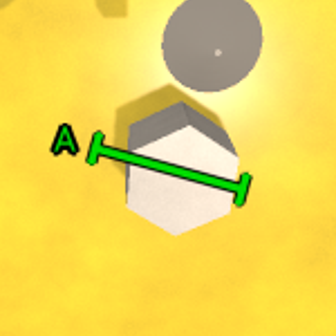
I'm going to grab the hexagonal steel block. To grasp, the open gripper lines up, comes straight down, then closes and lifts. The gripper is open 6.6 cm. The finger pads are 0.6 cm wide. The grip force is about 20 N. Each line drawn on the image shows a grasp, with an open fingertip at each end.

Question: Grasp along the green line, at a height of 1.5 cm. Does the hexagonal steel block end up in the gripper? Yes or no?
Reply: Yes
